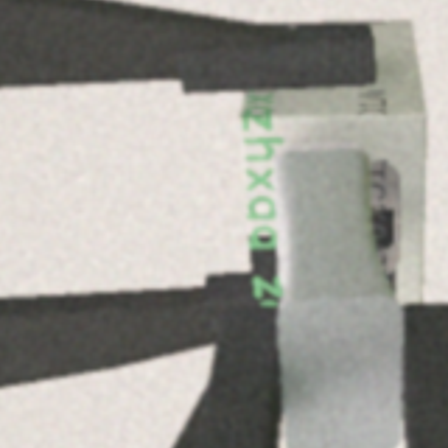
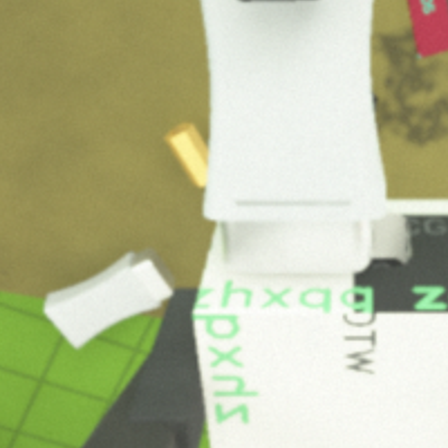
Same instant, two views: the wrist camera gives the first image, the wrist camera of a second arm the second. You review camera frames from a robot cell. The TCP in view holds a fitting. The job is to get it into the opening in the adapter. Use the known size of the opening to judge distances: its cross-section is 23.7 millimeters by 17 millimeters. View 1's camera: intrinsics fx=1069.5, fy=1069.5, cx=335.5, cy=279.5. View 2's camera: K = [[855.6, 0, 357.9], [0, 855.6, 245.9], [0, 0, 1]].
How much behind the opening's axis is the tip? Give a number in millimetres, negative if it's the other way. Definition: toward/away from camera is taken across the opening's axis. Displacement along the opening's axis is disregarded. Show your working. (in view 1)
View 1: tip at (320, 197), opening at (353, 220)
View 2: tip at (299, 248), opening at (337, 237)
Let g be the gap along the axis, d the offset away from view 1's camera, and s the offset to the right in view 1
s ≈ -6.1 mm
In view 1 it looks -4.3 mm out along the axis: 0.48 g + 0.88 d + 0.03 s = -4.3
In view 2 it looks -1.6 mm out along the axis: 0.84 g - 0.04 d + 0.54 s = -1.6
Solving: g = 1.7 mm, d = -5.6 mm
=> -5.6
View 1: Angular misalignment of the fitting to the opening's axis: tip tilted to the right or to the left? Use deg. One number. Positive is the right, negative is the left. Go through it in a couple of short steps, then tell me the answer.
Tip at (320, 197)
50 mm back along its center line: (339, 361)
If it were straight, that would be at (313, 363)
The difference has a component of 26.5 px to the right
At about 7.22 px/mm, that's 26.5 / 7.22 = 3.7 mm
Its back end leans asin(3.7 / 50) = 4° that way, so its tip points to the left
=> -4
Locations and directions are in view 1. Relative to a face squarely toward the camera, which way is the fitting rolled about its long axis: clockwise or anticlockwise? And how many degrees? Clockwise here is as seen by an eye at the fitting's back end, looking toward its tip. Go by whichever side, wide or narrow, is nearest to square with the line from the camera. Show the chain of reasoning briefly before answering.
Across its tip, its midline runs from (278, 199) to (362, 195)
Square to the camera, that would run from (278, 202) to (362, 192)
So it's rolled about 4° clockwise
=> clockwise, 4°
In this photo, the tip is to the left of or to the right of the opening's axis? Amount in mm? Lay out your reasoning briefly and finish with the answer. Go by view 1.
Tip at (320, 197), opening at (353, 220)
Gap along the axis ≈ 1.7 mm
Pushed straight in, it lands at (320, 192)
Its miss has a component of 33.4 px to the left
Scale that way ≈ 5.52 px/mm
Offset = 33.4 / 5.52 = 6.1 mm
=> left, 6.1 mm
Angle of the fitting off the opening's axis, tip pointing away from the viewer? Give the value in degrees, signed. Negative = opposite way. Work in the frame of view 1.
0
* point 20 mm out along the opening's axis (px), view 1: (354, 278)
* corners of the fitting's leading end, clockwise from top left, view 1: (275, 144), (362, 139), (363, 247), (281, 251)
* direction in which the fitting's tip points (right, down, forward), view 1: [-0.06, -0.52, 0.85]
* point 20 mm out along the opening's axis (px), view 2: (335, 126)
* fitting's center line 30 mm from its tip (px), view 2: (292, 61)
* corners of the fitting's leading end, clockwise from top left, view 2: (236, 226), (367, 226), (368, 273), (224, 273)
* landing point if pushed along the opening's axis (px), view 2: (299, 257)
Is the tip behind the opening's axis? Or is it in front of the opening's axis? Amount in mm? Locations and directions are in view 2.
in front, 5.5 mm
